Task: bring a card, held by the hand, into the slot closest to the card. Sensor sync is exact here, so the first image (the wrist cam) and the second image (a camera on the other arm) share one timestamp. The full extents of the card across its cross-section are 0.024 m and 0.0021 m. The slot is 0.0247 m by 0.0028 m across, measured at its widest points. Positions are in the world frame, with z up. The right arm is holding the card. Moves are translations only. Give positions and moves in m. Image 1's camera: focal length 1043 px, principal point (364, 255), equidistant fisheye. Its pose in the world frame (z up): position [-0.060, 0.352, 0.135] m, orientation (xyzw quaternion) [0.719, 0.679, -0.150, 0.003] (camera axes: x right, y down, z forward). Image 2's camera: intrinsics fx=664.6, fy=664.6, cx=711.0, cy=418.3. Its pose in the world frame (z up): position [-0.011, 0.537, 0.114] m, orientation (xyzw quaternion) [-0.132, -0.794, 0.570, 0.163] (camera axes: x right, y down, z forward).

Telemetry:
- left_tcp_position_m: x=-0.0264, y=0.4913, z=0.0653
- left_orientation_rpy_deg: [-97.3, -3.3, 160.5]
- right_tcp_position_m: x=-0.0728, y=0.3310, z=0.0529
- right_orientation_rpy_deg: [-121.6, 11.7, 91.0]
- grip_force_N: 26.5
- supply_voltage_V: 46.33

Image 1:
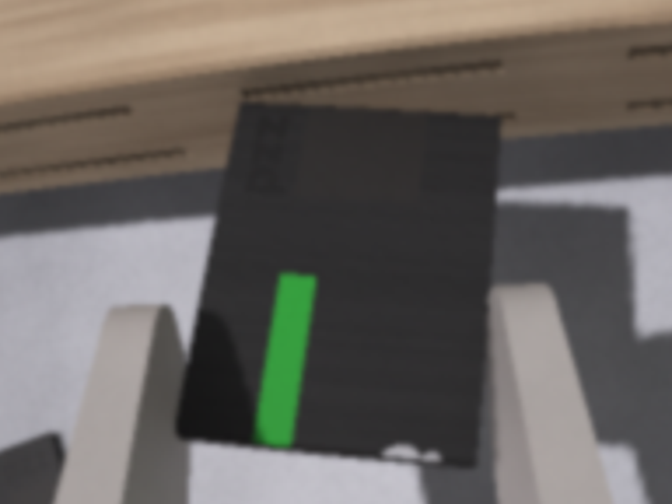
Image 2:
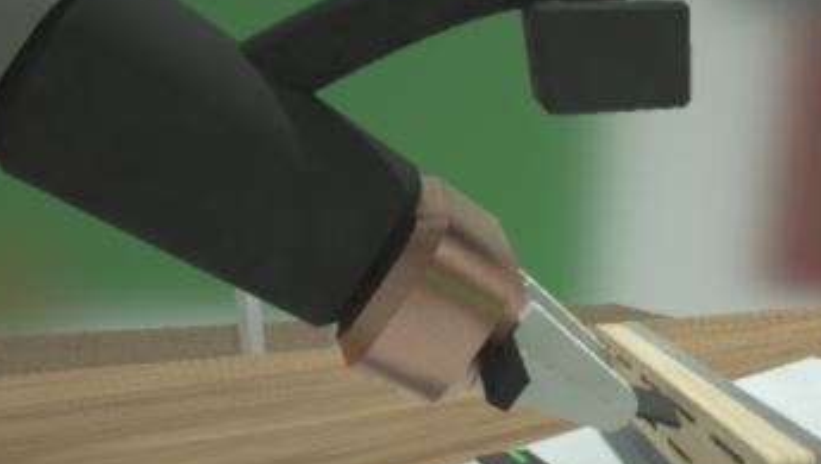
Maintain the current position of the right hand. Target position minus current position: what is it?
x=0.0000, y=0.0000, z=0.0000

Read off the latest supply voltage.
46.33 V

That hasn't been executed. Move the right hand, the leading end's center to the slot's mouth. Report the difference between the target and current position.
x=-0.0034, y=0.0000, z=-0.0003
